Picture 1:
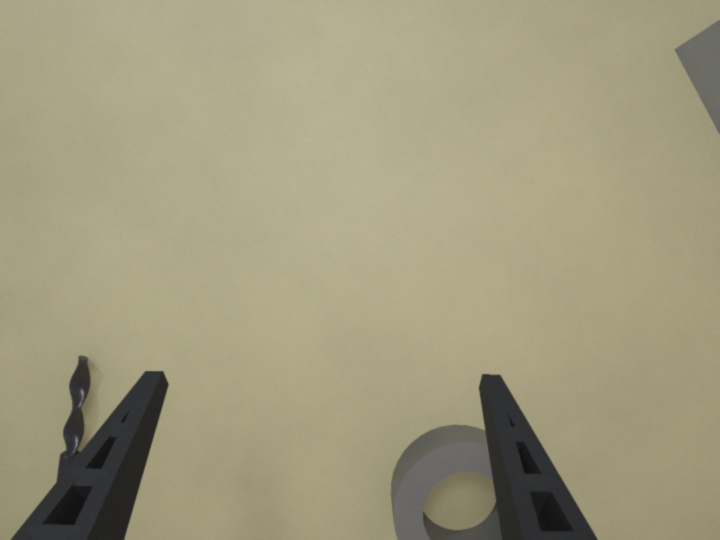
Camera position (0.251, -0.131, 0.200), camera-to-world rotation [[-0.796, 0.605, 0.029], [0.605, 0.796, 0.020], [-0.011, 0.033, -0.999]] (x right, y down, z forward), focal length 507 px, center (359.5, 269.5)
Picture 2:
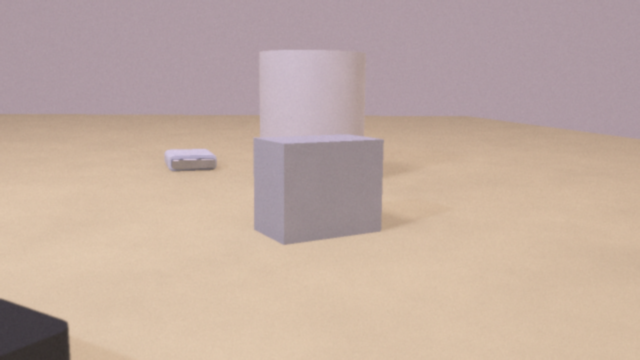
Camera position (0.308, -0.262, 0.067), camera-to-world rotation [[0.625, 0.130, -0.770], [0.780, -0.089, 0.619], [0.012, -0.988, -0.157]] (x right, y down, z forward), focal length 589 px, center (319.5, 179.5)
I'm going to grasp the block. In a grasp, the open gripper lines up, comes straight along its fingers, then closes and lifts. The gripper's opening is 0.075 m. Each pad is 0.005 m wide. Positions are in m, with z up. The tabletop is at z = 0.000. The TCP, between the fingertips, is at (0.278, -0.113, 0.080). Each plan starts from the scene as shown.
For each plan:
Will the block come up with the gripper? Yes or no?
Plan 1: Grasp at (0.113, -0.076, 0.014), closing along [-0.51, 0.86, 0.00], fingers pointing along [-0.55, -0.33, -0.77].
No
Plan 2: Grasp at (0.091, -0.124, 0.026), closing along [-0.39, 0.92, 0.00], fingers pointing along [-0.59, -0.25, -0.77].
No
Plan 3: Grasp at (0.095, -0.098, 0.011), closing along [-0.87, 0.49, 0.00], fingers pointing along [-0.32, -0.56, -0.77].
Yes
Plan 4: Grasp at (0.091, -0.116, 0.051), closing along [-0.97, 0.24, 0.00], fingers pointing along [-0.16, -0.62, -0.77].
No
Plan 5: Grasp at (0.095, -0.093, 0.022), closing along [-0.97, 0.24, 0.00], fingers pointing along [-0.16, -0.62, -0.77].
Yes
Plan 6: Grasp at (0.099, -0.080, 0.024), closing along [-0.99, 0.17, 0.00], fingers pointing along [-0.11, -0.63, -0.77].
Yes
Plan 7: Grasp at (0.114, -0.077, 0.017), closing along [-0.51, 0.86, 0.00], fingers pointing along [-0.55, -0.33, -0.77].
No
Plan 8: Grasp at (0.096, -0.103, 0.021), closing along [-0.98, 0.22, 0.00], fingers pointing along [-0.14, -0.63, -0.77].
Yes
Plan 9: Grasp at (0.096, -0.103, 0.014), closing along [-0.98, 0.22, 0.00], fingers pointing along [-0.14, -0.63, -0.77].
Yes
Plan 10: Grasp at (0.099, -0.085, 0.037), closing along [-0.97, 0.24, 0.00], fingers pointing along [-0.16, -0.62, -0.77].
Yes
